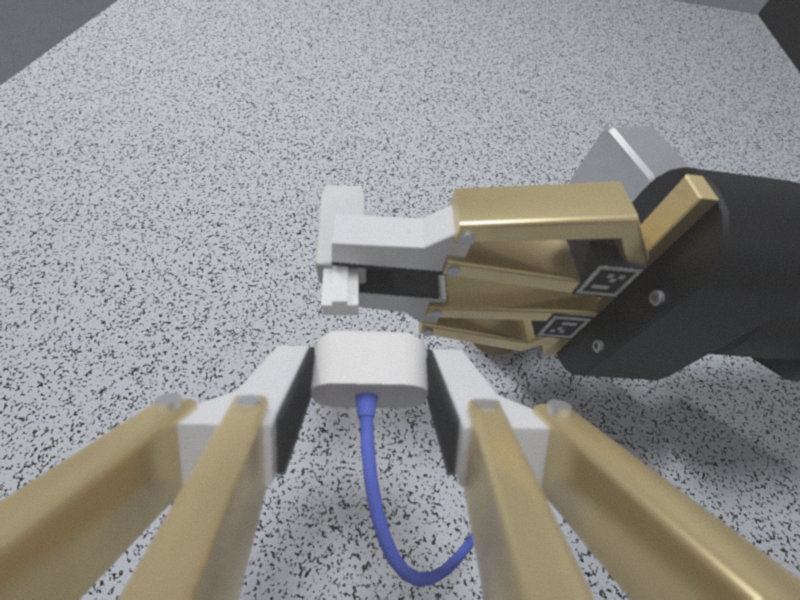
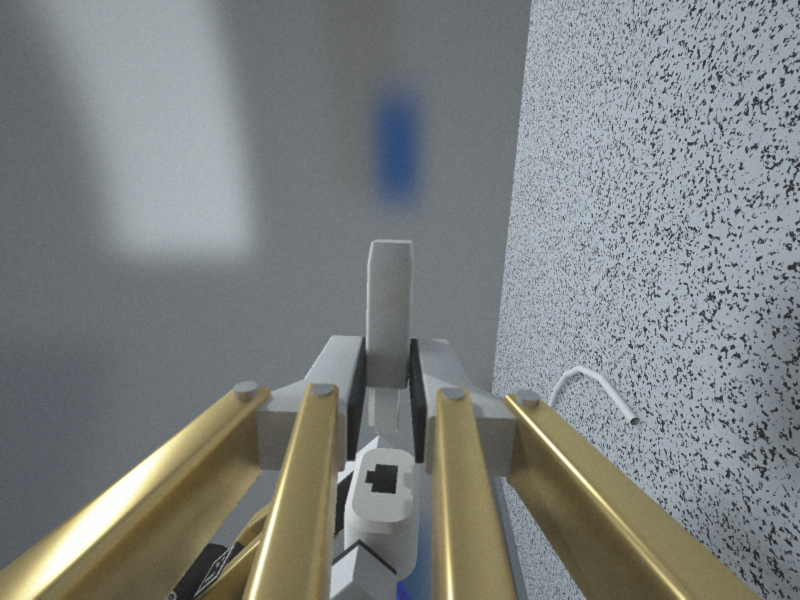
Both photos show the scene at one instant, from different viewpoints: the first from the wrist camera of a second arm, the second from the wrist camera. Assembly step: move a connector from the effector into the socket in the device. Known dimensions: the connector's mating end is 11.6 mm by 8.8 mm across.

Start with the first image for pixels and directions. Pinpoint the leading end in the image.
(340, 310)
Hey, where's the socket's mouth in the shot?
(368, 344)
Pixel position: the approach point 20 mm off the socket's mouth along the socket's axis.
(370, 292)
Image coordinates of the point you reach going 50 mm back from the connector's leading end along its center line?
(344, 204)
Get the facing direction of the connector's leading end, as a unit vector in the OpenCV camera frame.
[0.05, 0.83, -0.56]
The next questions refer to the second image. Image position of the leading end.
(387, 423)
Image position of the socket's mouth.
(385, 478)
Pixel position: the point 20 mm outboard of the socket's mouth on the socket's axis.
(387, 416)
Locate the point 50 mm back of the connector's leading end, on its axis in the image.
(392, 260)
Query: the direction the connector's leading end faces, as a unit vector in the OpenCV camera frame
[-0.03, 0.98, 0.20]
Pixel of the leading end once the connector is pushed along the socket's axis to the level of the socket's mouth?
(386, 456)
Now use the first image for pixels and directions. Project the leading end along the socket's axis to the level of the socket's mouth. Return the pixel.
(337, 342)
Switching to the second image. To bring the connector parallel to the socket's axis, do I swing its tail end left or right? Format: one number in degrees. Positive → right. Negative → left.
0
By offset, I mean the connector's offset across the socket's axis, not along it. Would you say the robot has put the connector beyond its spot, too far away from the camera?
Yes
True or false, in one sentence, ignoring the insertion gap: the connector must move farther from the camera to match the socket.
False, it must not move farther from the camera.
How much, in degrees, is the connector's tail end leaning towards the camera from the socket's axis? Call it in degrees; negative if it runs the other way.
-3
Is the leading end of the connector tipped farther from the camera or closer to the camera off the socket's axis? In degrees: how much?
closer, 3°
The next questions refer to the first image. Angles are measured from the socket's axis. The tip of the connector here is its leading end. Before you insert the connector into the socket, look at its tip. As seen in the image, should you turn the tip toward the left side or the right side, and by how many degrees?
The left side, 3 degrees
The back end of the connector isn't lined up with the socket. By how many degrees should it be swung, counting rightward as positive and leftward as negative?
+3°
